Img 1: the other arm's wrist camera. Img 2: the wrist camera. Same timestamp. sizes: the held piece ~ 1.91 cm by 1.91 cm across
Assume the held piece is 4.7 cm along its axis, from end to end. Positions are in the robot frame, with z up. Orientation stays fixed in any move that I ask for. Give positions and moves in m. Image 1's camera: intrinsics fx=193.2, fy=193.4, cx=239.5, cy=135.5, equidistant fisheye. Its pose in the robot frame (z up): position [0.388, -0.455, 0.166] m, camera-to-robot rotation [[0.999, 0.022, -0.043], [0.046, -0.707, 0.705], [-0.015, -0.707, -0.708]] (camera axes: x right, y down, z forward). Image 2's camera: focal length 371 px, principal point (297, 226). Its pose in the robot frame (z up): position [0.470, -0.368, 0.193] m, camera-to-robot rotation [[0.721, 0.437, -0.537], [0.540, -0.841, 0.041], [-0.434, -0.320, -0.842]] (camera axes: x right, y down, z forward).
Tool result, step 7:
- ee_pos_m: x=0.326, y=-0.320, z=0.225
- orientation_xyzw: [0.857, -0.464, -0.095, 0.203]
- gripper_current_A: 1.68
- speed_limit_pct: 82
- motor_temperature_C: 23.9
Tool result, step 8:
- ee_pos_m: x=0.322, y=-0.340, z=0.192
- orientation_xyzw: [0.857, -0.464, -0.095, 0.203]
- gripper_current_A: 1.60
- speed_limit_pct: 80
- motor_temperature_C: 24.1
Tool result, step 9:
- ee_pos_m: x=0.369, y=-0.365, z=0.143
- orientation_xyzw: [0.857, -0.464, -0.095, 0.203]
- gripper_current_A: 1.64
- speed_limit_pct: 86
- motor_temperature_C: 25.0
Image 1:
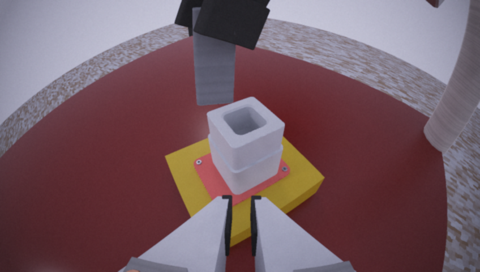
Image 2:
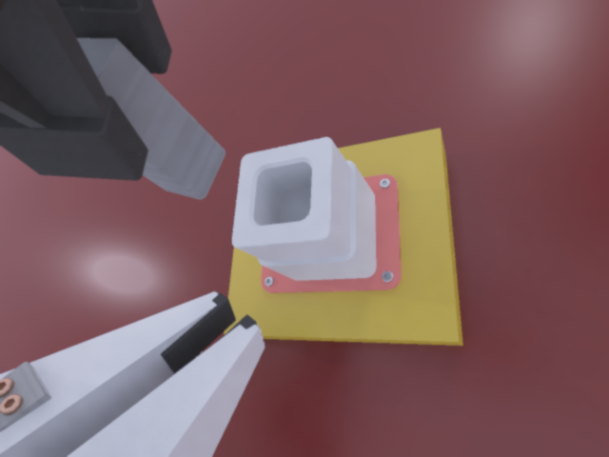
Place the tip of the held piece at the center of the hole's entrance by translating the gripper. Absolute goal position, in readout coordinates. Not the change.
x=0.386, y=-0.354, z=0.118

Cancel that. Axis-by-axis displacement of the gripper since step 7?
x=0.043, y=-0.045, z=-0.082
